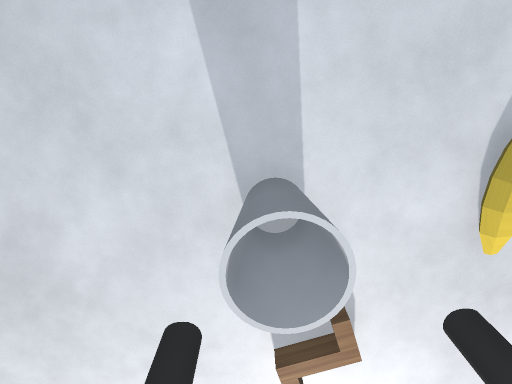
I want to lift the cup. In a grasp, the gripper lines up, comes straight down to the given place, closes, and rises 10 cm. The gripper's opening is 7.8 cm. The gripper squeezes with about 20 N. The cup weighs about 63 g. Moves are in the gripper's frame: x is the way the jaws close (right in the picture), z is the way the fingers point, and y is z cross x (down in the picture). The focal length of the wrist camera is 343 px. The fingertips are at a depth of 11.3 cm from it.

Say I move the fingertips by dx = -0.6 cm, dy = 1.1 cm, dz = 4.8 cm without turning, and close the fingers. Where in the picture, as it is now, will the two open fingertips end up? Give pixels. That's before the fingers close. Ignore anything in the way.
(205, 284) and (370, 276)

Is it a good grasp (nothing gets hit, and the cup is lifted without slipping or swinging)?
No
